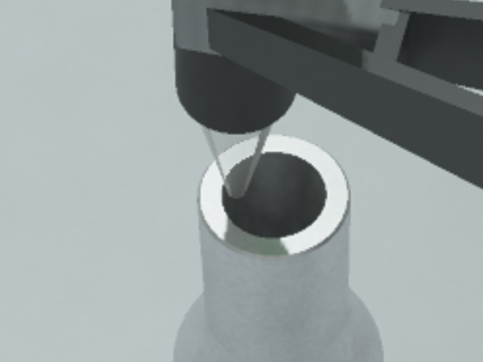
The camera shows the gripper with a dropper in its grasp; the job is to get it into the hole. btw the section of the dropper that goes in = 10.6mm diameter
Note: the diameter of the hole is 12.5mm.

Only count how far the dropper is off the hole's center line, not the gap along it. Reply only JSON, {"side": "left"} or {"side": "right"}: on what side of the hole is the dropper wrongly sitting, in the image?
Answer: {"side": "left"}
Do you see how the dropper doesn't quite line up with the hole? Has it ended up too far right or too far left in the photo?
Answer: It's ended up too far left.
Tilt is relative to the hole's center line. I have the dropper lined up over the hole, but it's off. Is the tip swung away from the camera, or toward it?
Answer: Away from the camera.
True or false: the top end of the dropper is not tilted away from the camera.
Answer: True
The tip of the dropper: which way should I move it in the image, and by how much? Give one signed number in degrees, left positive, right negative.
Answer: -2°
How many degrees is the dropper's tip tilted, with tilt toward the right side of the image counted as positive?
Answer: -2°
